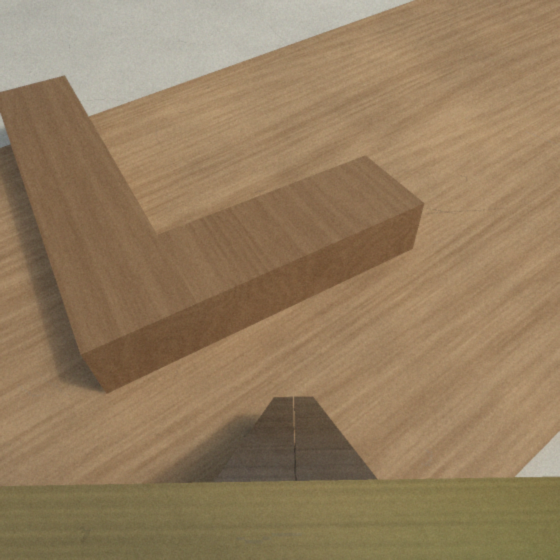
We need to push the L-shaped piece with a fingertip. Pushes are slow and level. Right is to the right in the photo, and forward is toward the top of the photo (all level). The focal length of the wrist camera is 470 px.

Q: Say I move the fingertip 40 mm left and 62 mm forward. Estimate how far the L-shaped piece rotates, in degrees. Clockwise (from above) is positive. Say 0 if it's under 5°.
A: 0
